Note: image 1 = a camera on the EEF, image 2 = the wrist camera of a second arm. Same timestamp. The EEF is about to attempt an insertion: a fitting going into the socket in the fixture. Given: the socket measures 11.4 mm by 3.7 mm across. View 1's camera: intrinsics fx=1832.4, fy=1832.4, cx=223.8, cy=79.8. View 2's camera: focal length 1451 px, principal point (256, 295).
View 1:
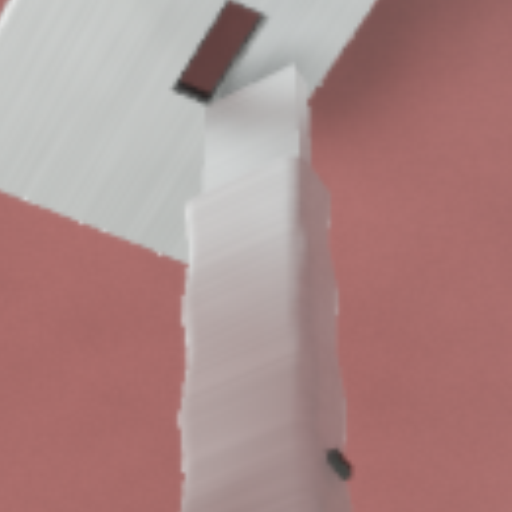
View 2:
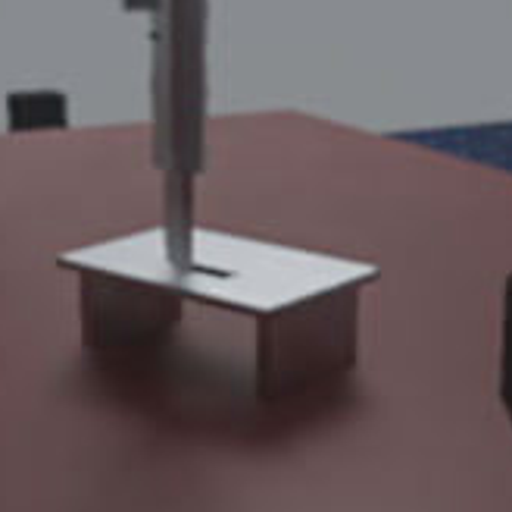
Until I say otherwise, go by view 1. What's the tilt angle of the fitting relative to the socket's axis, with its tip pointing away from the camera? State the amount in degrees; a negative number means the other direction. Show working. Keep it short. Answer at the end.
Tip at (255, 93)
30 mm back along its center line: (260, 304)
If it were straight, that would be at (258, 307)
The difference has a component of 2.9 px closer to the camera
At about 8.9 px/mm, that's 2.9 / 8.9 = 0.3 mm
Its tail end leans asin(0.3 / 30) = 1° that way, so its tip points farther from the camera
=> 1

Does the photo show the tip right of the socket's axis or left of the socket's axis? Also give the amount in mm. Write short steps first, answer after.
Tip at (255, 93), socket at (219, 53)
Gap along the axis ≈ 1.3 mm
Pushed straight in, it lands at (255, 85)
Its miss has a component of 35.6 px right
Scale that way ≈ 10.38 px/mm
Offset = 35.6 / 10.38 = 3.4 mm
=> right, 3.4 mm

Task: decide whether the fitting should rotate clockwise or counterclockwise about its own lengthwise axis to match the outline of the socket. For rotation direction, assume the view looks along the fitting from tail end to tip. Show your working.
Across its tip, its midline runs from (213, 113) to (298, 72)
Matched to the socket, that would run from (232, 128) to (278, 57)
So it's rolled about 32° clockwise
=> counterclockwise

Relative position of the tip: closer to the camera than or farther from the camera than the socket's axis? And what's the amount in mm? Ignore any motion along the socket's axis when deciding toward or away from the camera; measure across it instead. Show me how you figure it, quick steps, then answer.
View 1: tip at (255, 93), socket at (219, 53)
View 2: tip at (179, 266), socket at (205, 270)
Let g be the gap along the axis, d the offset away from view 1's camera, and s the offset to the right in view 1
s ≈ 3.4 mm
In view 1 it looks 3.8 mm out along the axis: 0.57 g + 0.82 d - 0.01 s = 3.8
In view 2 it looks 0.6 mm out along the axis: 0.96 g + 0.06 d - 0.26 s = 0.6
Solving: g = 1.3 mm, d = 3.8 mm
=> farther, 3.8 mm

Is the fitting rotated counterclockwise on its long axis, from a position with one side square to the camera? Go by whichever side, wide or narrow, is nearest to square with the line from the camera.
yes

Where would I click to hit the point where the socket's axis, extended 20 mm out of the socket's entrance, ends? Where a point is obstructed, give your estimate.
(217, 186)

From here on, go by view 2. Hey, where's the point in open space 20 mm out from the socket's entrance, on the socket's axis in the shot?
(204, 153)

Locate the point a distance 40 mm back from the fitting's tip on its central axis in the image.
(178, 24)

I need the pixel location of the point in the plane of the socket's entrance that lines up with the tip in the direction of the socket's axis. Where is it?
(179, 274)

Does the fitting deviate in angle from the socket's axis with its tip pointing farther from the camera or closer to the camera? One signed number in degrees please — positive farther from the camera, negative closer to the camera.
0
